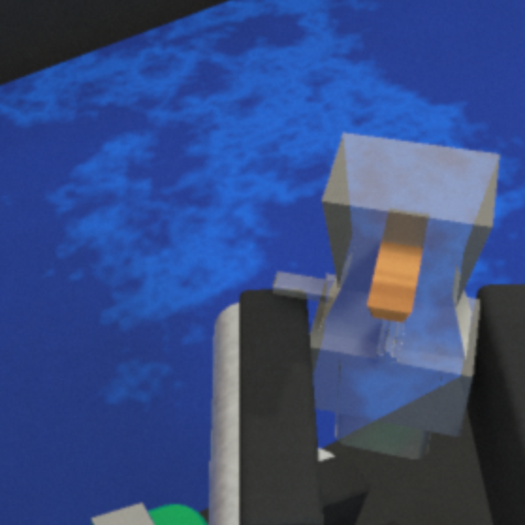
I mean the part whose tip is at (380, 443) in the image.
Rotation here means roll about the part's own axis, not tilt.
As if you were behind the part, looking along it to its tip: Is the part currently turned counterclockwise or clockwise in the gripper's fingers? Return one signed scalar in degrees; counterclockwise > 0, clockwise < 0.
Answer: -15

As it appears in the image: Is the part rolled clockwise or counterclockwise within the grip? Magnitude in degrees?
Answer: 15 degrees clockwise

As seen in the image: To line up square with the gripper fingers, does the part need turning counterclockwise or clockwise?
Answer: Counterclockwise

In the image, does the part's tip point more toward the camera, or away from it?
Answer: Away
